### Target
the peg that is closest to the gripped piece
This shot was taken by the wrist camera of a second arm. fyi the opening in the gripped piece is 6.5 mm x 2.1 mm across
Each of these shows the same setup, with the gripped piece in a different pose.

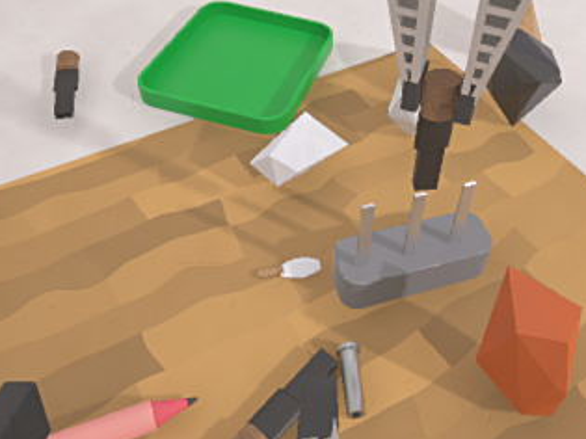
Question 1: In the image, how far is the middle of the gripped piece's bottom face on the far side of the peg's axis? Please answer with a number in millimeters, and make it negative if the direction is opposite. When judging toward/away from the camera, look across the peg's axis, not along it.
-2
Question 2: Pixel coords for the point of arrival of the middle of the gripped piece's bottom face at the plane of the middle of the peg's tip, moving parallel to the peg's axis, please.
(422,196)
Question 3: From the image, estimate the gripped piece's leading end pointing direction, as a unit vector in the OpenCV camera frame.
[-0.05, 0.70, 0.72]

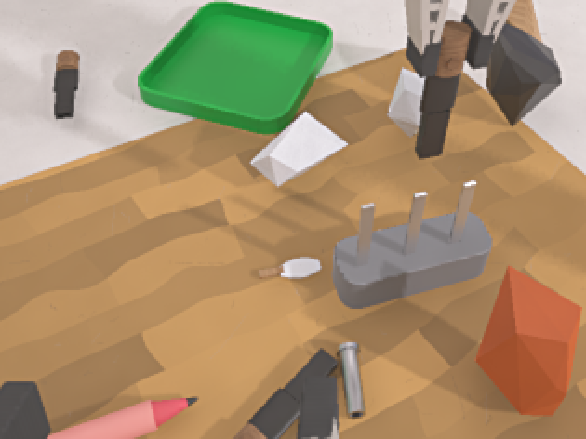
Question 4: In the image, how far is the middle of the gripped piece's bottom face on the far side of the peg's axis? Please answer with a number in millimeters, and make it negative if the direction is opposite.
0
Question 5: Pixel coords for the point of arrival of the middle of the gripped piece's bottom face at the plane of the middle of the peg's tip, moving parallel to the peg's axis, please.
(420,193)
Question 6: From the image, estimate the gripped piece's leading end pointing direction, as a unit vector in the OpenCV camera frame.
[-0.08, 0.73, 0.68]

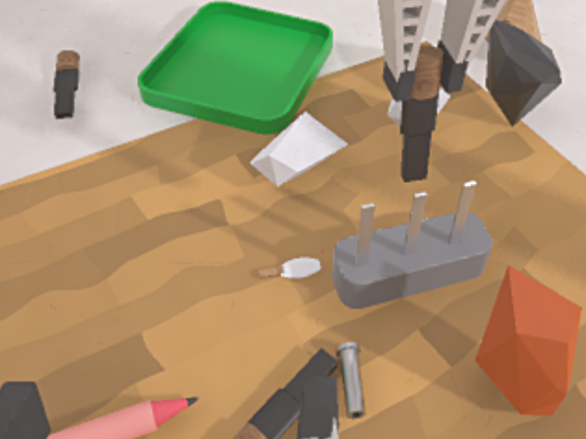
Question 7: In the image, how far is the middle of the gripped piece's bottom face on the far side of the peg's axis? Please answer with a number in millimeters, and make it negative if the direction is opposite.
-3
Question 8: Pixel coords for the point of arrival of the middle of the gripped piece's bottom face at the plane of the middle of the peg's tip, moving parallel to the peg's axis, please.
(410,197)
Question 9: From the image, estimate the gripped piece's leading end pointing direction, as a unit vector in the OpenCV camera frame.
[-0.02, 0.78, 0.62]
